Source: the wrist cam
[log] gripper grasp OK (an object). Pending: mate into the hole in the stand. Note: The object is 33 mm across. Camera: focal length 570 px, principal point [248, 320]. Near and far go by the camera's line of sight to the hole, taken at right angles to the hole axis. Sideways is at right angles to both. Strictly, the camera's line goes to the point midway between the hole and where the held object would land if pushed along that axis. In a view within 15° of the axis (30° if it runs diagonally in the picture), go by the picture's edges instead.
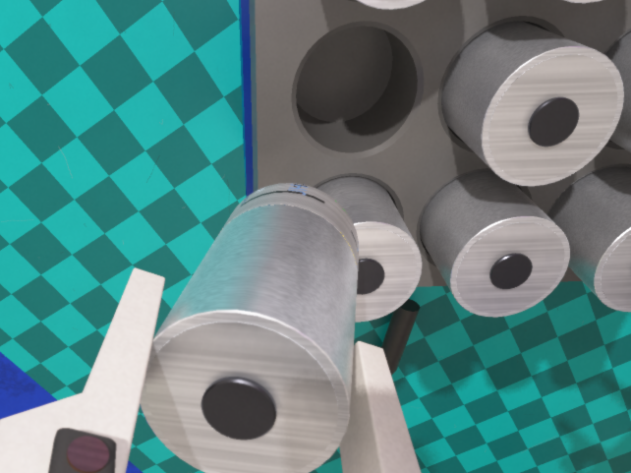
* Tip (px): [289, 249]
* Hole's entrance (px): [357, 94]
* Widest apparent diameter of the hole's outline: 132 px
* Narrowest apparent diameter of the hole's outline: 116 px
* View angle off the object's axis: 24.0°
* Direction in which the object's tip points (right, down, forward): [0.19, -0.50, 0.85]
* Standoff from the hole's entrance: 44 mm
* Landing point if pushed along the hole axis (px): [277, 179]
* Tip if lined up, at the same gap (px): [393, 148]

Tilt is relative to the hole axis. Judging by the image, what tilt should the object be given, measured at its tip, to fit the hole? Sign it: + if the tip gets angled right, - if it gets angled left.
-9.0°

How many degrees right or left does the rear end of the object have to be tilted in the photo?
9.0° right.

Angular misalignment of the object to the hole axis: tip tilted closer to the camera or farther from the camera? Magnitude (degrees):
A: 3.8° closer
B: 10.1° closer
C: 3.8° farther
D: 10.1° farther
D

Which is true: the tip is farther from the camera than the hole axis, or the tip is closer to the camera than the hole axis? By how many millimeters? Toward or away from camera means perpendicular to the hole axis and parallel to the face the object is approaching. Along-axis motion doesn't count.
Farther, 14 mm

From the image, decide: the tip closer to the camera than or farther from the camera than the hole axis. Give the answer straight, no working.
Farther

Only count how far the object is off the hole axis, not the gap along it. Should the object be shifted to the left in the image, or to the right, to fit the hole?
It should be shifted to the right.

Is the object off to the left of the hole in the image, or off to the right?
It's off to the left.
